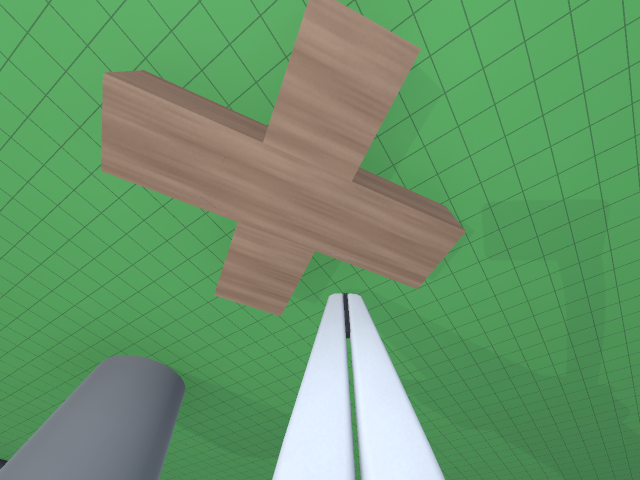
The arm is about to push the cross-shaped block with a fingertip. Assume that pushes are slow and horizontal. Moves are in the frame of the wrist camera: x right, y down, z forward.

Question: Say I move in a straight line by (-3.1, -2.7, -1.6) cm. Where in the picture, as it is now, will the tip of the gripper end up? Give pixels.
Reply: (269, 235)

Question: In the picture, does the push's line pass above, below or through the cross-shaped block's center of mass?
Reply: Below it

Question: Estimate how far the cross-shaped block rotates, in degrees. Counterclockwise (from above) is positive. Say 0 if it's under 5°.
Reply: -21
